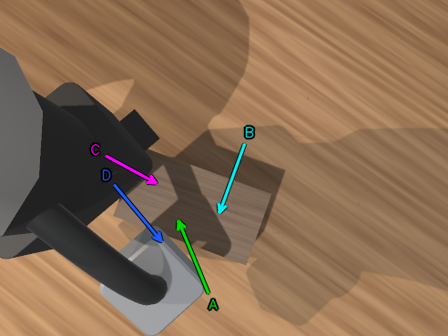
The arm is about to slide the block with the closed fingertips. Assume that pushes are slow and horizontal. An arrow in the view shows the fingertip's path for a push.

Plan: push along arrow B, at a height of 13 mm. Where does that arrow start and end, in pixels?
From [244, 144] to [219, 212]

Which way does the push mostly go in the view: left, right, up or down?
down

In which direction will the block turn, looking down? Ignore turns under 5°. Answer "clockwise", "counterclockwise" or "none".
clockwise
